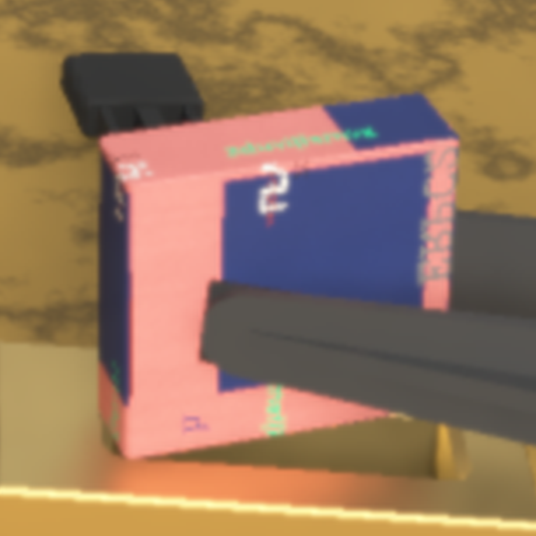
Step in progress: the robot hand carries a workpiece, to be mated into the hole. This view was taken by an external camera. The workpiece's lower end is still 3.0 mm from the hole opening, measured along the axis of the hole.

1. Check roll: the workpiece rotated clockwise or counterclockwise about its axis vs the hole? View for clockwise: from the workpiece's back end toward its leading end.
counterclockwise

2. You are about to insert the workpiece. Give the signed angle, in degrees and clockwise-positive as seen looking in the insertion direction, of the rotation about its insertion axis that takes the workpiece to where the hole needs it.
+14.8°

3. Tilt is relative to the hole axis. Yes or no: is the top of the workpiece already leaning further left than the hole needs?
yes

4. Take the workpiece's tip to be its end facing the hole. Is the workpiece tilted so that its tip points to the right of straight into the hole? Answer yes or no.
yes

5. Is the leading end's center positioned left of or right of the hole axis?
left

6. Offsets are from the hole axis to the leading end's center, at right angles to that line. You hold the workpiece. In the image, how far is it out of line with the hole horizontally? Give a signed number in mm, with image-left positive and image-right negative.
+3 mm

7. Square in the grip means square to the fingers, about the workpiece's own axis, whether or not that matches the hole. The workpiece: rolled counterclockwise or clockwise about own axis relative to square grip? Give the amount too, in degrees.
25.2° counterclockwise

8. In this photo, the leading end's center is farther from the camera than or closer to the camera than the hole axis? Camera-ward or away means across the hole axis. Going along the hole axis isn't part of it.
farther

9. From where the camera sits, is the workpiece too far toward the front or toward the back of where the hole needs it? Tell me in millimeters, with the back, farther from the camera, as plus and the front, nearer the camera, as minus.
+2 mm
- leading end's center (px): [270, 406]
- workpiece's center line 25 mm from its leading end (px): [274, 279]
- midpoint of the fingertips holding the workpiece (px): [213, 274]
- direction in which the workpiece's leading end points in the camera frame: [0.00, 0.89, 0.46]
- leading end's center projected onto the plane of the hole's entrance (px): [267, 421]
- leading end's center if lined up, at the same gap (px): [286, 415]
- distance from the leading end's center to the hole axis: 3 mm
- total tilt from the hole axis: 5.7°
